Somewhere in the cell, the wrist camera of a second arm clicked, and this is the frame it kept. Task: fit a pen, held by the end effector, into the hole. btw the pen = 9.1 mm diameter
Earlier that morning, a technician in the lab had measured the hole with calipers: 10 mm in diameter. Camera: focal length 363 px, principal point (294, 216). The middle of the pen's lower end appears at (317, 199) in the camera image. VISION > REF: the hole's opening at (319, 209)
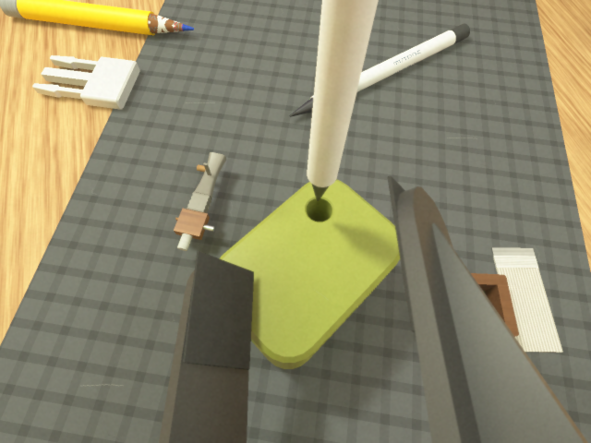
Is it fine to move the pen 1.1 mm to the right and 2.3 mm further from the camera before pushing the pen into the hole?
Yes. It's already straight, so go ahead.
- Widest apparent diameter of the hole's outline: 27 px
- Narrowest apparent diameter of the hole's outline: 24 px
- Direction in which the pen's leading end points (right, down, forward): [-0.02, 0.43, 0.90]
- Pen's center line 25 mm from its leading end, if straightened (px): (324, 158)
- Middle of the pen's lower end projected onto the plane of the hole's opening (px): (315, 214)
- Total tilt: 0.2 deg
